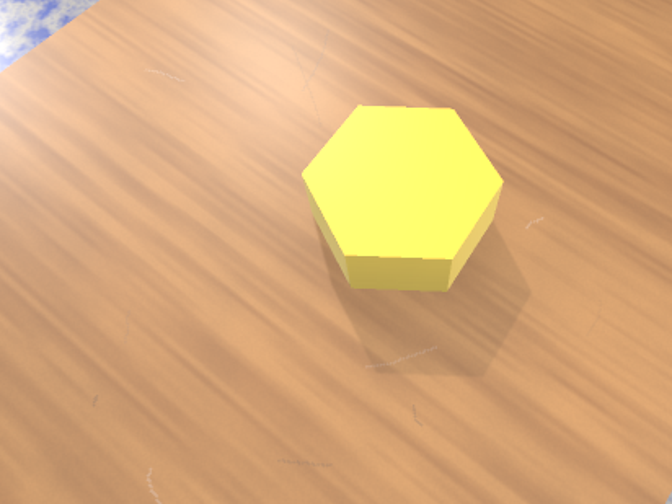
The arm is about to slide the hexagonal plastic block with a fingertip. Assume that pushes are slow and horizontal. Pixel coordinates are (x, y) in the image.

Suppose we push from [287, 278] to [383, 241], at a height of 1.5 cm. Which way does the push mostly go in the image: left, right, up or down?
right

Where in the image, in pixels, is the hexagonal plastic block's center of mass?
[402, 198]

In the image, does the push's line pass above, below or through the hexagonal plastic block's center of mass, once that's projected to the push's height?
Below it

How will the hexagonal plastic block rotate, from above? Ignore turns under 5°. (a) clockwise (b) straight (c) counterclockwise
c
